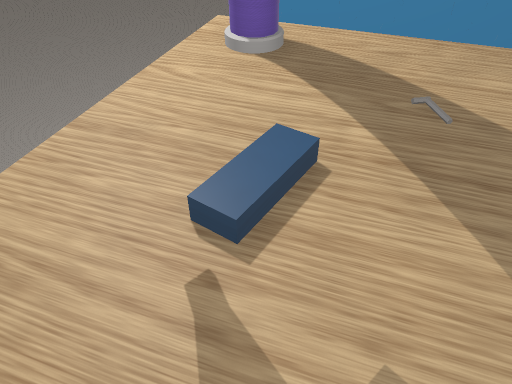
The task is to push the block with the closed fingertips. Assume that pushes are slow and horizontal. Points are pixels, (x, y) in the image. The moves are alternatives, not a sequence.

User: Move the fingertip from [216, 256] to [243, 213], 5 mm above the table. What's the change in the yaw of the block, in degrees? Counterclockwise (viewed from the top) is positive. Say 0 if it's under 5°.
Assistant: 0

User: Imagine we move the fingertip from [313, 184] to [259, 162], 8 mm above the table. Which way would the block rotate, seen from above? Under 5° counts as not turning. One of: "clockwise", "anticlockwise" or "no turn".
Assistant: anticlockwise

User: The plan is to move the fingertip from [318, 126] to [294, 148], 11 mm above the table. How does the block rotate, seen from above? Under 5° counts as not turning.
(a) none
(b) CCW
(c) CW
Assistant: a

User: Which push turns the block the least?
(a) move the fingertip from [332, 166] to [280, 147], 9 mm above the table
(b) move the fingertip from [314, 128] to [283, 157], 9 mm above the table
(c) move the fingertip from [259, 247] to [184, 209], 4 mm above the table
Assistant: (b)

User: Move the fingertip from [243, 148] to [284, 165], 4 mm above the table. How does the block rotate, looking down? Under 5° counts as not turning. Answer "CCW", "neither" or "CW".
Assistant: CW

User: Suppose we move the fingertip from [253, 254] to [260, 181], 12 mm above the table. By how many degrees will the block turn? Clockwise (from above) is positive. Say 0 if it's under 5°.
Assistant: 13
